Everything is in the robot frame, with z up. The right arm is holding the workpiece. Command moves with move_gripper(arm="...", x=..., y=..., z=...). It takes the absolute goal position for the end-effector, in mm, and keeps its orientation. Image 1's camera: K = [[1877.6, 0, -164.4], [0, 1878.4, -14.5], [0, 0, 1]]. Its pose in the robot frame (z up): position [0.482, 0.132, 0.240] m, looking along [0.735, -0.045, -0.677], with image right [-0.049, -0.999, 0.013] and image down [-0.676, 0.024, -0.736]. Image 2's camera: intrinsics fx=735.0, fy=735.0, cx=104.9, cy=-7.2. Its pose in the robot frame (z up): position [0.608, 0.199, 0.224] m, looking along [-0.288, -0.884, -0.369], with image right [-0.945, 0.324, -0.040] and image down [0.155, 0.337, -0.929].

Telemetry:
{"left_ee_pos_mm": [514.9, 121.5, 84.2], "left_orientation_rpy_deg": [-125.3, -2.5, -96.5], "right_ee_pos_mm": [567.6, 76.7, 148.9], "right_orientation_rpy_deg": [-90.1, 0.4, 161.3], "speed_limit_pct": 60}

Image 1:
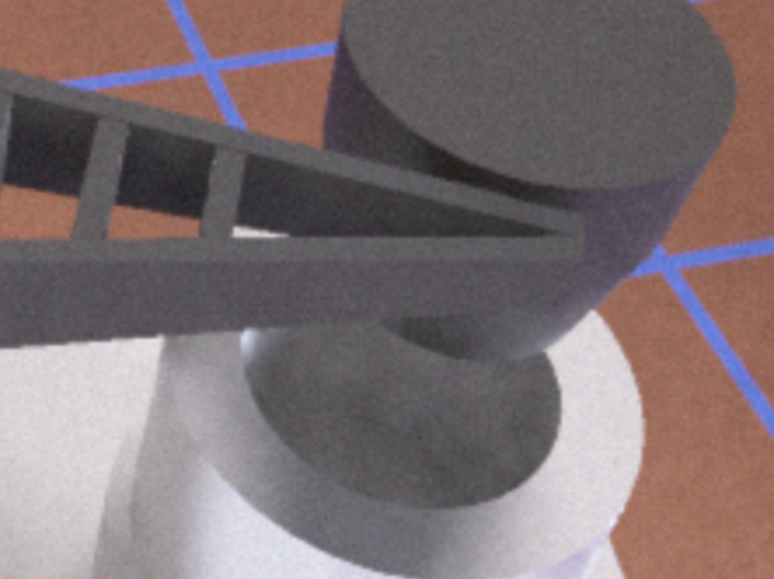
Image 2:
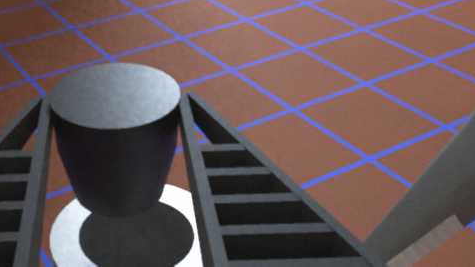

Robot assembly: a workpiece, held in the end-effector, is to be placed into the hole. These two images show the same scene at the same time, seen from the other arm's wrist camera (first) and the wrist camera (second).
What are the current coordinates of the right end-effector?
[567.6, 76.7, 148.9]
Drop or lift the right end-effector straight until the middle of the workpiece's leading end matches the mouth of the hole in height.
move_gripper(arm="right", x=567.6, y=76.7, z=138.7)
